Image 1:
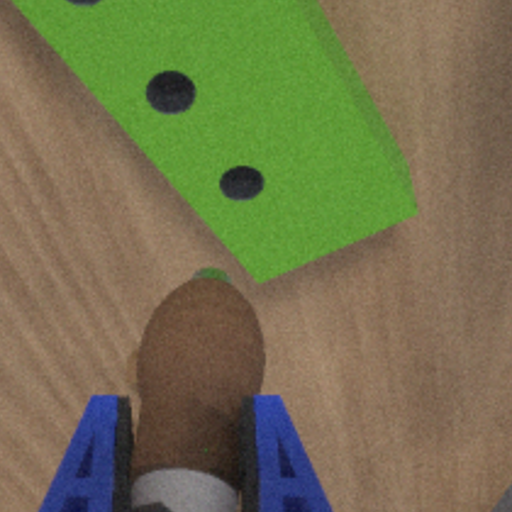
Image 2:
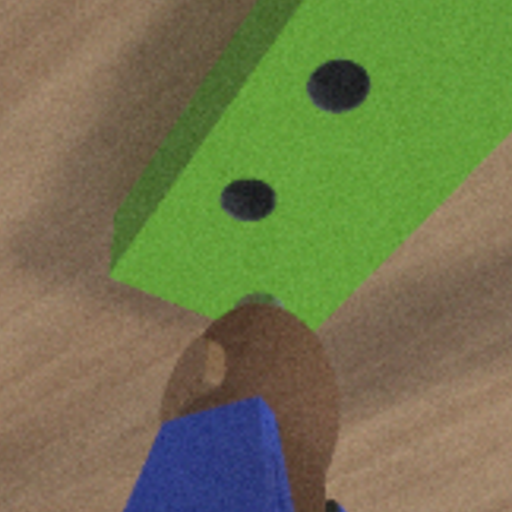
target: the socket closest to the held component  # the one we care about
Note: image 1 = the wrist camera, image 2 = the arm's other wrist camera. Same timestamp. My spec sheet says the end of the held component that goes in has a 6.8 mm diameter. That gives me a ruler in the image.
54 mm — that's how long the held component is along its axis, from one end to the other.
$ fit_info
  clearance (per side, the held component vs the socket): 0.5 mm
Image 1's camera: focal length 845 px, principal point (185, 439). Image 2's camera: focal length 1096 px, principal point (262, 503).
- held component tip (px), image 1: (211, 282)
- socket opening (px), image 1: (241, 183)
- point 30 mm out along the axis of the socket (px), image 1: (248, 309)
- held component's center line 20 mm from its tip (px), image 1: (199, 378)
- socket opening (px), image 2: (248, 200)
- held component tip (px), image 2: (259, 312)
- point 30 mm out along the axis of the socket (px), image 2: (246, 360)
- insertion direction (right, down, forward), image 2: [0.00, -0.85, 0.53]
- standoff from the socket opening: 28.3 mm
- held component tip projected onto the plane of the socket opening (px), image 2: (259, 159)
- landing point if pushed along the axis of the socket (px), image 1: (208, 163)
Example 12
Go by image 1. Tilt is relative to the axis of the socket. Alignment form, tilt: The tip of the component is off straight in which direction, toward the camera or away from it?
The tip is off straight by 3° away from the camera.
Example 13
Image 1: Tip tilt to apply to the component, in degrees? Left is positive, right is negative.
+6°
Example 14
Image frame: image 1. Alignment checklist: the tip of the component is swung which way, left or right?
right
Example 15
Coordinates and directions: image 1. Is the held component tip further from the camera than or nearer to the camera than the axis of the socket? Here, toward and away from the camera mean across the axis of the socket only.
nearer
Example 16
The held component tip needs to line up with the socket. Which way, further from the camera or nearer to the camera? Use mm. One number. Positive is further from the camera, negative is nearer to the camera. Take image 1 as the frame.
+5.0
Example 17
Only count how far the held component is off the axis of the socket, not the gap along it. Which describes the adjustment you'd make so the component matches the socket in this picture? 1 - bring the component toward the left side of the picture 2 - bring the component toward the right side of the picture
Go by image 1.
2
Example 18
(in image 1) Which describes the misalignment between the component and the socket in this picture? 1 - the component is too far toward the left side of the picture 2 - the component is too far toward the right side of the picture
1
